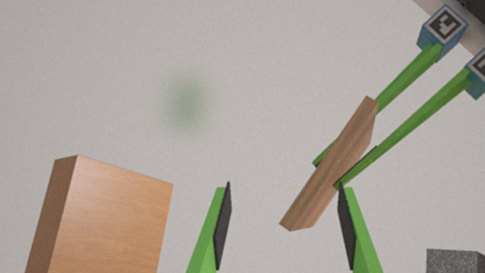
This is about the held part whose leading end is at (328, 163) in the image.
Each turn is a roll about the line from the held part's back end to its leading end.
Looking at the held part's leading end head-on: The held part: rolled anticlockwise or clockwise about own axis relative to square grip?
anticlockwise
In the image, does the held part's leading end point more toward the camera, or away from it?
toward
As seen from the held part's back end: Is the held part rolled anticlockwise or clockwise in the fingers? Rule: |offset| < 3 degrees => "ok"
clockwise
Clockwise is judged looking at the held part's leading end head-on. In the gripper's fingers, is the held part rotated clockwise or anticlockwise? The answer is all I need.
anticlockwise
